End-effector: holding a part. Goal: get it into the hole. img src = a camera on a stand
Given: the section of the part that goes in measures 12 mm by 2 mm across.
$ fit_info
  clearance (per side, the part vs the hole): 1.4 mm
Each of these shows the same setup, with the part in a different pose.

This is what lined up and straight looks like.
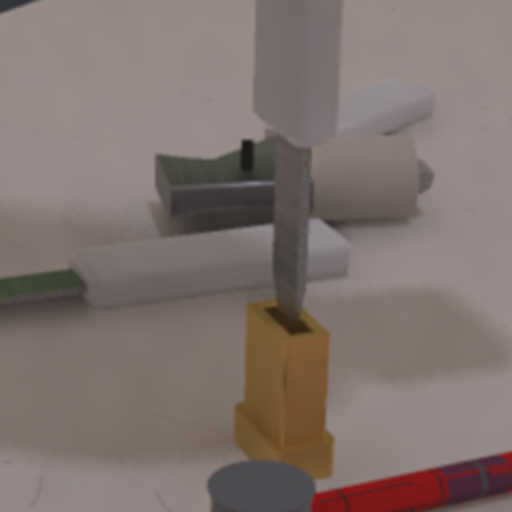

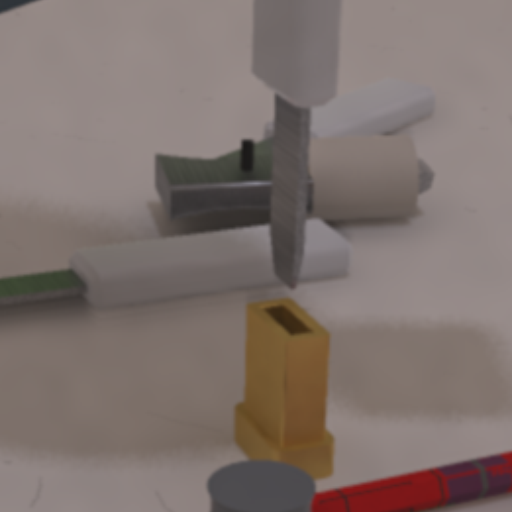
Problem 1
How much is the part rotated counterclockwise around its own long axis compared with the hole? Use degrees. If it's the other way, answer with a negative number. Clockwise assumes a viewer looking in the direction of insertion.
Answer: 0
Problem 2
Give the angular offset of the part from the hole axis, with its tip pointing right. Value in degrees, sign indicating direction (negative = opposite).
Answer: -1
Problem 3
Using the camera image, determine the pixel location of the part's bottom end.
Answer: (285, 281)

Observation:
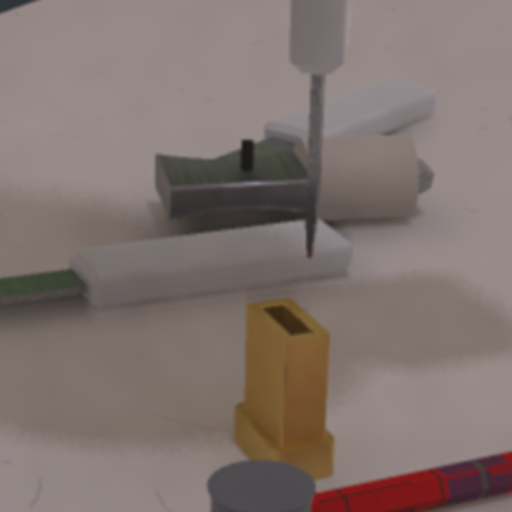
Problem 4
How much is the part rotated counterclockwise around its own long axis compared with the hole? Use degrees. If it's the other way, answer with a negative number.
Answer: -29
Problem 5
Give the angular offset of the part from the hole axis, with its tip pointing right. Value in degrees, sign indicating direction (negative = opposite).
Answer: 0
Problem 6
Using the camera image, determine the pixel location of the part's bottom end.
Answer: (311, 250)
